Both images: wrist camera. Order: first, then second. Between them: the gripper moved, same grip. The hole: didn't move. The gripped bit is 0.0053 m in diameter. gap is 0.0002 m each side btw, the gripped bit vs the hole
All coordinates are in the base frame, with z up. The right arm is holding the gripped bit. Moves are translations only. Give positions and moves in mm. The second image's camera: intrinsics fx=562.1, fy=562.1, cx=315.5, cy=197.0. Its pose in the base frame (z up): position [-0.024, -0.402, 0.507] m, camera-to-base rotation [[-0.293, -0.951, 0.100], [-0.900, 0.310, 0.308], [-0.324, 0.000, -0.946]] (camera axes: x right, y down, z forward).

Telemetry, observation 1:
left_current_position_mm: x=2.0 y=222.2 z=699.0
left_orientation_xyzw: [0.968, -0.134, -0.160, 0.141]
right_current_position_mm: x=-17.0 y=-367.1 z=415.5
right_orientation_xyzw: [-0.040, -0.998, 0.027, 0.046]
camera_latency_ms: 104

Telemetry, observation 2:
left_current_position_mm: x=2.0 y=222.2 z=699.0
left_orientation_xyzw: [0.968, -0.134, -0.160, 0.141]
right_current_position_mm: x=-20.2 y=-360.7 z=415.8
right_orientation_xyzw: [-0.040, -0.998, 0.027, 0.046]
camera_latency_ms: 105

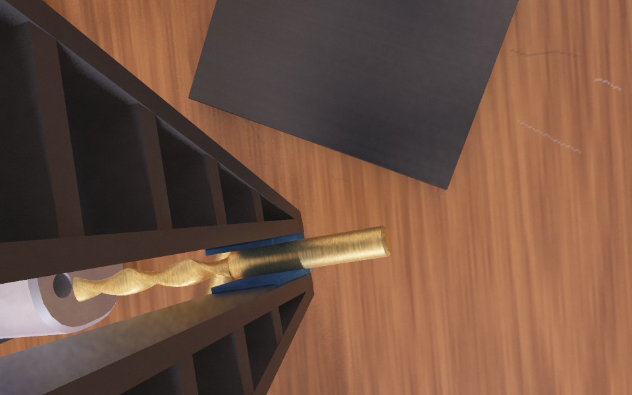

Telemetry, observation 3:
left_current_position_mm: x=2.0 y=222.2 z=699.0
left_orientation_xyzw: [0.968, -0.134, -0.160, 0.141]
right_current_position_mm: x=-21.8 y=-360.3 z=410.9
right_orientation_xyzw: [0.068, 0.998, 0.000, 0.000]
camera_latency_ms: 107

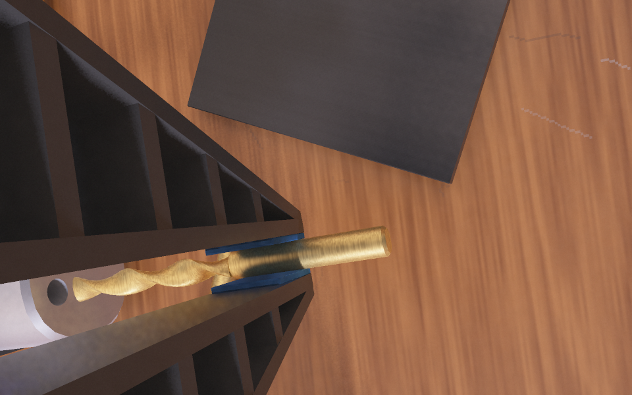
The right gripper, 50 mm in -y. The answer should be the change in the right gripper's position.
x=0.0 y=-50.0 z=0.0

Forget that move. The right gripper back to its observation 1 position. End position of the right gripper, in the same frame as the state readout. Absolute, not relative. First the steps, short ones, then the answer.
Now at x=-21.8 y=-360.3 z=410.9
Move by x=4.8 y=-6.8 z=4.6
x: -21.8 + 4.8 = -17.0
y: -360.3 - 6.8 = -367.1
z: 410.9 + 4.6 = 415.5
Answer: x=-17.0 y=-367.1 z=415.5

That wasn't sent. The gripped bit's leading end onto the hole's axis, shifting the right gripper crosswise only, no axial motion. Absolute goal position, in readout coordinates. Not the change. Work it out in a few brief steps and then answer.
Now at x=-21.8 y=-360.3 z=410.9
Move by x=0.1 y=0.0 z=0.0
x: -21.8 + 0.1 = -21.7
y: -360.3 + 0.0 = -360.3
z: 410.9 + 0.0 = 410.9
Answer: x=-21.7 y=-360.3 z=410.9
